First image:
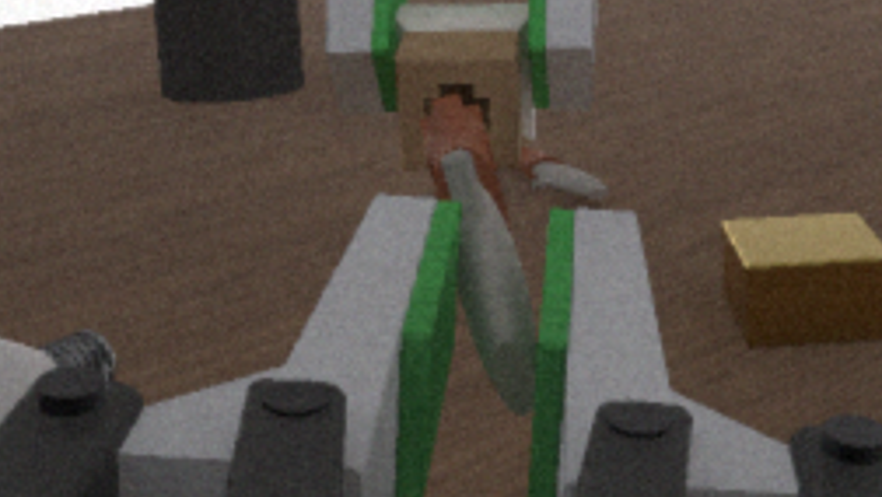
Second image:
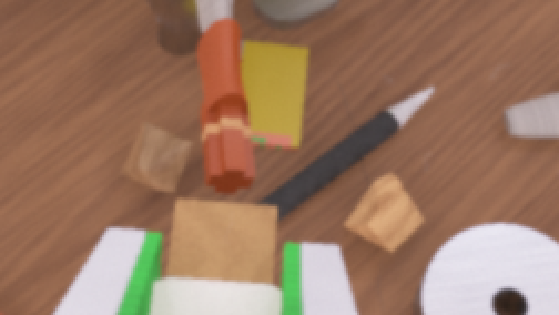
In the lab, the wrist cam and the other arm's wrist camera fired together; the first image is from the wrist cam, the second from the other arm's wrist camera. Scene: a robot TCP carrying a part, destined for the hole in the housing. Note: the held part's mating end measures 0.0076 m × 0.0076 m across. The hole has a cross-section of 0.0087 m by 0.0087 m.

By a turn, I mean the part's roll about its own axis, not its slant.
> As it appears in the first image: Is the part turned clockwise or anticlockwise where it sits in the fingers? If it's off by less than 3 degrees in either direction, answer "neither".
anticlockwise
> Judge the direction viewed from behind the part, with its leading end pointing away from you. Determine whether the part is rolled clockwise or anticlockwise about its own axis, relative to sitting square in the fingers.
anticlockwise
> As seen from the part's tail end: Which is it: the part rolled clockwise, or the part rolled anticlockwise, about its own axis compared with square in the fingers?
anticlockwise
